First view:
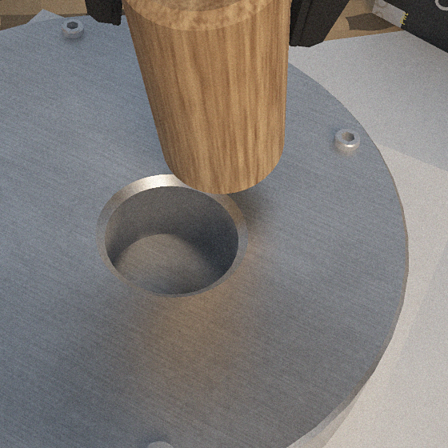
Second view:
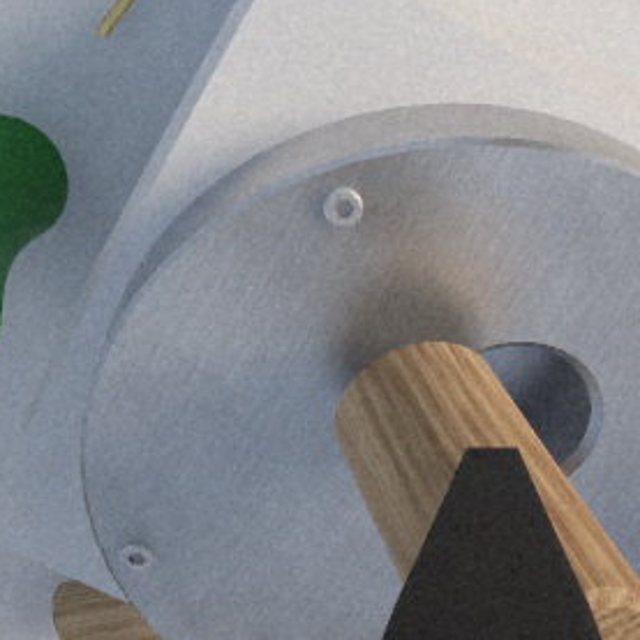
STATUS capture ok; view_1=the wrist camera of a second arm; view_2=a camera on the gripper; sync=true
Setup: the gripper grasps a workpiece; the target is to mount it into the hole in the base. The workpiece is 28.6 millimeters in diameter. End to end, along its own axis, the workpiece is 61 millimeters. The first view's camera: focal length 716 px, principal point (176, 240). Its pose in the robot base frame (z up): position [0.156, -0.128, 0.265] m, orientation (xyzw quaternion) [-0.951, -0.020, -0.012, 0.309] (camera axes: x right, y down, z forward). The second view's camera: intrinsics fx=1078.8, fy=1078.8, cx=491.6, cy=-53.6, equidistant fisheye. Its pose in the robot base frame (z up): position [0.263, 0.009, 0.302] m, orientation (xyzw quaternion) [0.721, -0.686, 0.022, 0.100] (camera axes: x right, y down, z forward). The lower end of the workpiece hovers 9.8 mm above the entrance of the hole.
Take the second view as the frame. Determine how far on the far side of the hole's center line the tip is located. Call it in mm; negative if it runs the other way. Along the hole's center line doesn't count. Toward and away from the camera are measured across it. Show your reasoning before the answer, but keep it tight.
The second view: tip at (412, 403), hole at (511, 424)
The first view: tip at (222, 143), hole at (172, 232)
Let g be the gap along the axis, d the offset away from the second view's camera, and s the offset to the right in the second view
s ≈ -15.6 mm
In the second view it looks -8.8 mm out along the axis: 0.55 g + 0.83 d + 0.06 s = -8.8
In the first view it looks 21.5 mm out along the axis: 0.6 g - 0.23 d - 0.77 s = 21.5
Solving: g = 9.7 mm, d = -15.9 mm
Answer: -15.9

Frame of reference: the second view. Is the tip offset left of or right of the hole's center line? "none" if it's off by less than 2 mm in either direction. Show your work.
Tip at (412, 403), hole at (511, 424)
Gap along the axis ≈ 9.8 mm
Pushed straight in, it lands at (407, 375)
Its miss has a component of 86.8 px left
Scale that way ≈ 5.57 px/mm
Offset = 86.8 / 5.57 = 15.6 mm
Answer: Left

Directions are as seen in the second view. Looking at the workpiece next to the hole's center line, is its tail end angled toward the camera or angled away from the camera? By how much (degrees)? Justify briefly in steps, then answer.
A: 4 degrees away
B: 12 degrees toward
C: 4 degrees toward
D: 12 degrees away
Tip at (412, 403)
10 mm back along its center line: (433, 439)
If it were straight, that would be at (419, 434)
The difference has a component of 10.3 px away from the camera
At about 5.09 px/mm, that's 10.3 / 5.09 = 2.0 mm
Its tail end leans asin(2.0 / 10) = 12° that way, so its tip points toward the camera
Answer: D
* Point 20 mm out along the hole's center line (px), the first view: (175, 174)
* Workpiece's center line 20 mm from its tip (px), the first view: (217, 94)
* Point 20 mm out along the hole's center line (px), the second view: (533, 484)
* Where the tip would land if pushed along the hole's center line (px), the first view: (219, 170)
